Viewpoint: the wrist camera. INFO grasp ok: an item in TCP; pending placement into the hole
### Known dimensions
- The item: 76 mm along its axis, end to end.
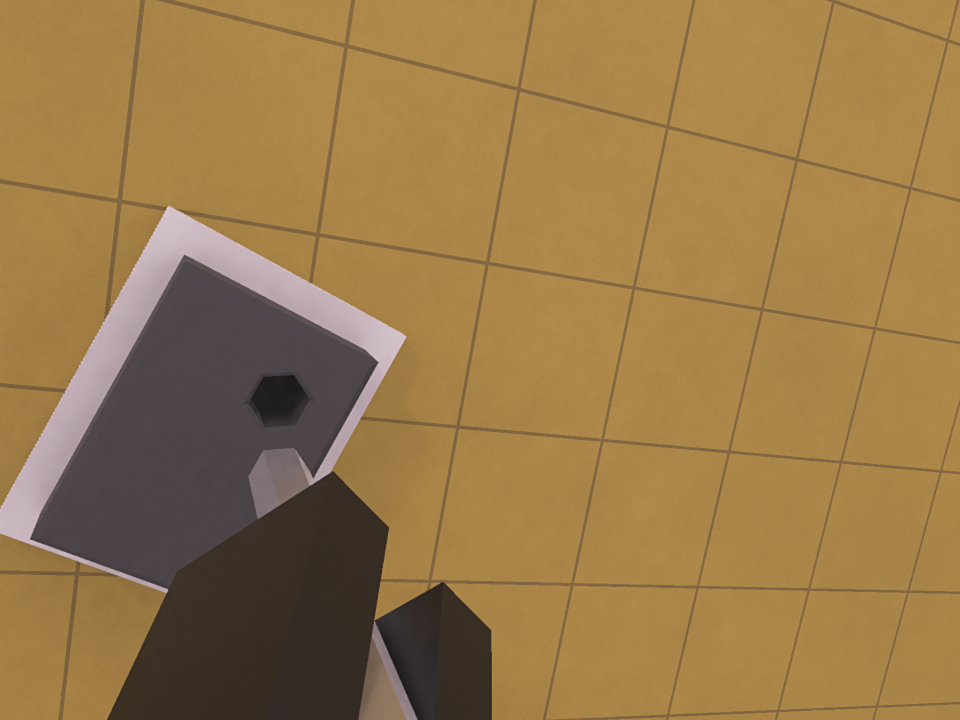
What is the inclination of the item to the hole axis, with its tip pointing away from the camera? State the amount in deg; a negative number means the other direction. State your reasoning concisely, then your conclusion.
Tip at (279, 472)
10 mm back along its center line: (287, 498)
If it were straight, that would be at (288, 498)
The difference has a component of 0.5 px towards the camera
At about 7.45 px/mm, that's 0.5 / 7.45 = 0.1 mm
Its back end leans asin(0.1 / 10) = 1° that way, so its tip points away from the camera
=> +1

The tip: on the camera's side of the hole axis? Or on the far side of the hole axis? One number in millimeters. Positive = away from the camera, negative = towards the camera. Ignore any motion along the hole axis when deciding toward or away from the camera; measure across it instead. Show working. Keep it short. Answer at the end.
Tip at (279, 472), hole at (279, 402)
Gap along the axis ≈ 10.2 mm
Pushed straight in, it lands at (271, 450)
Its miss has a component of 41.5 px away from the camera
Scale that way ≈ 6.53 px/mm
Offset = 41.5 / 6.53 = 6.4 mm
=> +6.4
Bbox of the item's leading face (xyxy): [254, 450, 303, 494]
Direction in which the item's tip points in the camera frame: [-0.32, -0.20, 0.92]
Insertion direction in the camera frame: [-0.33, -0.20, 0.92]
